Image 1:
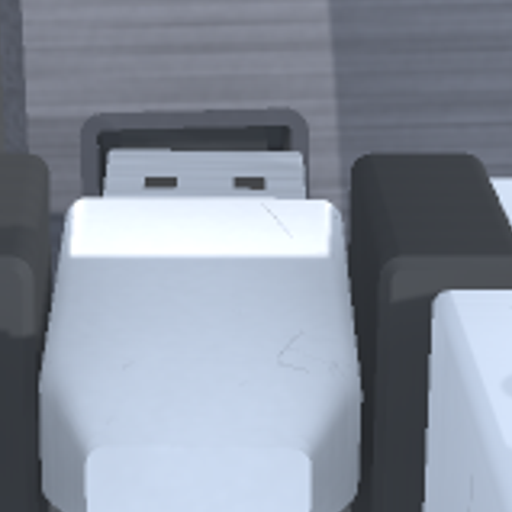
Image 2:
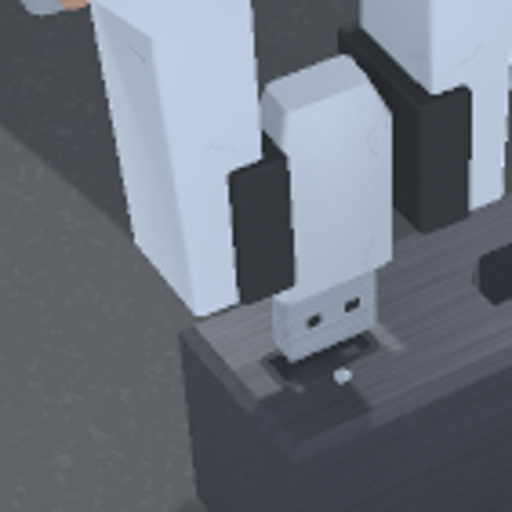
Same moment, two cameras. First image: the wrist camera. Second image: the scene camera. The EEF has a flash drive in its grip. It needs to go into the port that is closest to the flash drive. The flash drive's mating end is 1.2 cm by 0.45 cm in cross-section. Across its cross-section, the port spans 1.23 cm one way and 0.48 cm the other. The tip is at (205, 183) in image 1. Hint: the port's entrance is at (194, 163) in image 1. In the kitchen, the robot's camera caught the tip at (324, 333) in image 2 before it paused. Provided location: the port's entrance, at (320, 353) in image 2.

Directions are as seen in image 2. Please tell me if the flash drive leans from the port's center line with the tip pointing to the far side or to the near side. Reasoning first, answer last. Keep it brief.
Tip at (324, 333)
30 mm back along its center line: (319, 152)
If it were straight, that would be at (314, 136)
The difference has a component of 14.5 px to the near side
At about 5.44 px/mm, that's 14.5 / 5.44 = 2.7 mm
Its rear end leans asin(2.7 / 30) = 5° that way, so its tip points to the far side
=> Far side
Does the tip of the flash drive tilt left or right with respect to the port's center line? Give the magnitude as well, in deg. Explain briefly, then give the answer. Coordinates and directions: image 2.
Tip at (324, 333)
30 mm back along its center line: (319, 152)
If it were straight, that would be at (314, 136)
The difference has a component of 4.5 px right
At about 8.85 px/mm, that's 4.5 / 8.85 = 0.5 mm
Its rear end leans asin(0.5 / 30) = 1° that way, so its tip points left
=> Left, 1°
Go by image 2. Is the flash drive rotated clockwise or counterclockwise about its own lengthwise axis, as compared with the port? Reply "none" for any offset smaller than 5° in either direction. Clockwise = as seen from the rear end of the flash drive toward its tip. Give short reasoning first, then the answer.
Across its tip, its midline runs from (281, 352) to (367, 315)
Matched to the port, that would run from (282, 353) to (366, 314)
So it's rolled about 2° clockwise
=> none
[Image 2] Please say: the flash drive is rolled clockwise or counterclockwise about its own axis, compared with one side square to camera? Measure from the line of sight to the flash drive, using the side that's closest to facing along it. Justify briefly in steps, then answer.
Across its tip, its midline runs from (281, 352) to (367, 315)
Square to the camera, that would run from (275, 334) to (373, 332)
So it's rolled about 29° counterclockwise
=> Counterclockwise
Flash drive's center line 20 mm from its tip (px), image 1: (202, 317)
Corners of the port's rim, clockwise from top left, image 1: (96, 130), (291, 125), (291, 197), (99, 202)
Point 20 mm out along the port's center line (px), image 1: (200, 263)
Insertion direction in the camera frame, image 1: [0.00, -0.36, 0.93]
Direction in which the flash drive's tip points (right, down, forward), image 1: [0.03, -0.44, 0.90]
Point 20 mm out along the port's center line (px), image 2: (313, 227)
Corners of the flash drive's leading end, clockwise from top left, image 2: (272, 340), (357, 304), (376, 327), (291, 363)
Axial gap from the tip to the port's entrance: 3.2 mm
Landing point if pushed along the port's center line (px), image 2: (325, 353)
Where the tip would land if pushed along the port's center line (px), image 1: (204, 169)
